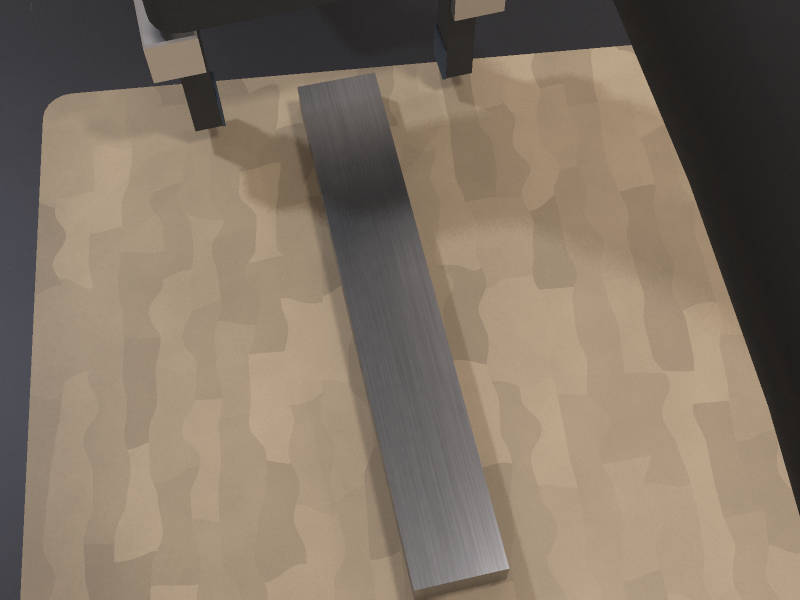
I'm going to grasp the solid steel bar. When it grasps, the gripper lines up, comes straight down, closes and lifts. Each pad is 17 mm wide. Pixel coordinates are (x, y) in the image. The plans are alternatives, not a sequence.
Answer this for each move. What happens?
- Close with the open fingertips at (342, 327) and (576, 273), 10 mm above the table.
It's held firmly, and lifts cleanly.
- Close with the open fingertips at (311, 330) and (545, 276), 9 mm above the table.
It's held firmly, and lifts cleanly.
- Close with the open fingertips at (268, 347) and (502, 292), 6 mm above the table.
It's held firmly, and lifts cleanly.
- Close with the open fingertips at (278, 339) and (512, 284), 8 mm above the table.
It's held firmly, and lifts cleanly.
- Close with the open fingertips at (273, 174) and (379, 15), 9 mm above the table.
It slips out as the fingers close.
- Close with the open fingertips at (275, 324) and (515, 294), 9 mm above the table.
It's held firmly, and lifts cleanly.
